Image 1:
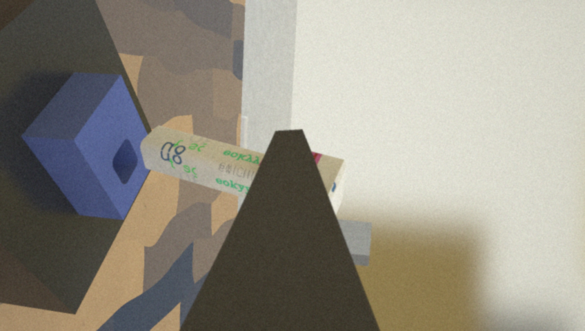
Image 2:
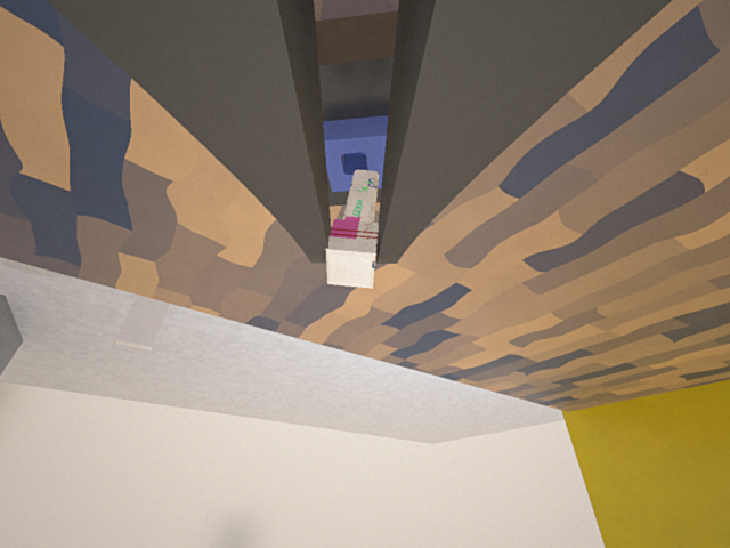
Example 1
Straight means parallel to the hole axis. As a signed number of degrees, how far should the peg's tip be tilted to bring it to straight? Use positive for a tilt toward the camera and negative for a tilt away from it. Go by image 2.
+10°
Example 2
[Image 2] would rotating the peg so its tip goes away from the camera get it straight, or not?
no
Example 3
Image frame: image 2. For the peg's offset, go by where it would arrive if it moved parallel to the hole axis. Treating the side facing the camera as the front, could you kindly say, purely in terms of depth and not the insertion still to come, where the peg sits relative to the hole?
Behind it
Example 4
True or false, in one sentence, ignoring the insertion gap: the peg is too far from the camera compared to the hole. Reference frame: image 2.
True, it is too far from the camera.
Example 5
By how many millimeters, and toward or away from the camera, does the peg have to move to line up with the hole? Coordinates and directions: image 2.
1.6 mm toward the camera.
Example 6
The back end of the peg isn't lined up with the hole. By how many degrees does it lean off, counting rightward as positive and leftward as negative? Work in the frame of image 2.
-5°
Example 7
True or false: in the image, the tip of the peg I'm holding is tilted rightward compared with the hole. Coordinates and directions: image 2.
True
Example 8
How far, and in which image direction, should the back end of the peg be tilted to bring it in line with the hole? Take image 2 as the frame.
5° to the right
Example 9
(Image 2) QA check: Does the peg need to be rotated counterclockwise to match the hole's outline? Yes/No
Yes
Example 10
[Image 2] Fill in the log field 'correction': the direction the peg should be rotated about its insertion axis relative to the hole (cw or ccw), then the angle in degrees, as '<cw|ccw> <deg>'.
ccw 8
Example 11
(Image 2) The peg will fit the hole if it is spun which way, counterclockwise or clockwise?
counterclockwise
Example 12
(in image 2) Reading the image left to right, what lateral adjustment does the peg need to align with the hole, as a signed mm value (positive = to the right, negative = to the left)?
-4.9 mm
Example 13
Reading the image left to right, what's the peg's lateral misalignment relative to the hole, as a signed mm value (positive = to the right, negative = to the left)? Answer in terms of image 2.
+4.9 mm
